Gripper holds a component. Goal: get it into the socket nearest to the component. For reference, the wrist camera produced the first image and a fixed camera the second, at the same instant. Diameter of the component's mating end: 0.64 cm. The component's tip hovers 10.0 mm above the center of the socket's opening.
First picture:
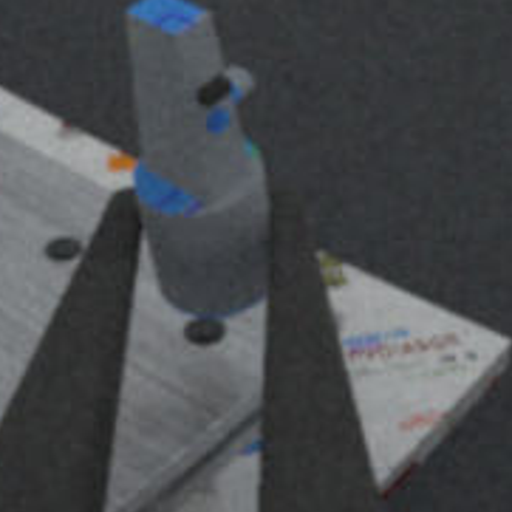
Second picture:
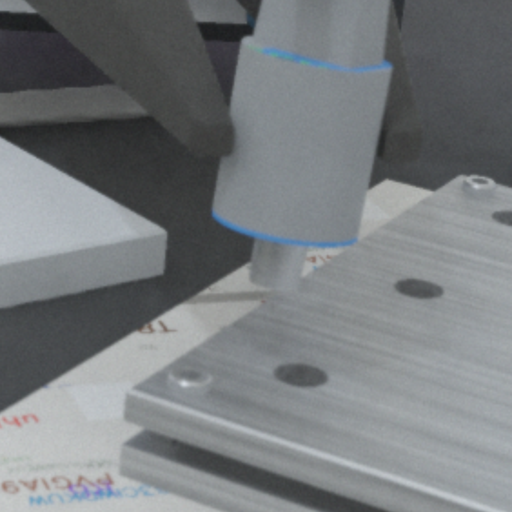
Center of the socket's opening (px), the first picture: (204, 331)
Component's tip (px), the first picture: (223, 305)
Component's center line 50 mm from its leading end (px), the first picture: (173, 42)
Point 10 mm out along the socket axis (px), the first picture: (201, 284)
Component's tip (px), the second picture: (274, 282)
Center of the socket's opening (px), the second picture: (301, 375)
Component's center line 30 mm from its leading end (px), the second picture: (320, 35)
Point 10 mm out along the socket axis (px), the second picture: (310, 299)
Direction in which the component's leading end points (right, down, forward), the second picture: [-0.17, 0.92, 0.35]
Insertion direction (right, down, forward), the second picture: [-0.09, 0.88, 0.46]
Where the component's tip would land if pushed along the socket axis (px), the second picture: (265, 358)
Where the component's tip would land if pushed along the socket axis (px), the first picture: (226, 352)
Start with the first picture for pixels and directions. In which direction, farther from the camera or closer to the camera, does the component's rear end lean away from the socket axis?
Closer
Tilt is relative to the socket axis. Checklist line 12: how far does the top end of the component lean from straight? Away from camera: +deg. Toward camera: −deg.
-5.0°
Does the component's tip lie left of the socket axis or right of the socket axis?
Right
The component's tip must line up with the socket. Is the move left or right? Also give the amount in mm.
Left, 3.2 mm
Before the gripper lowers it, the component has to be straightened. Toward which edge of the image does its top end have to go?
Right
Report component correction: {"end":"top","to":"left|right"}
{"end":"top","to":"right"}
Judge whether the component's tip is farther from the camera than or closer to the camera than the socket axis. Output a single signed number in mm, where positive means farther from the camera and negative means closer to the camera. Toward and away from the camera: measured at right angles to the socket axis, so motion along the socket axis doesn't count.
-5.0
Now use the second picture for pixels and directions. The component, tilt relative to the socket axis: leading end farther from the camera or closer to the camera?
Closer
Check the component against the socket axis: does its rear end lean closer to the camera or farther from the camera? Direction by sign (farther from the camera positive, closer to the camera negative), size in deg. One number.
6.6
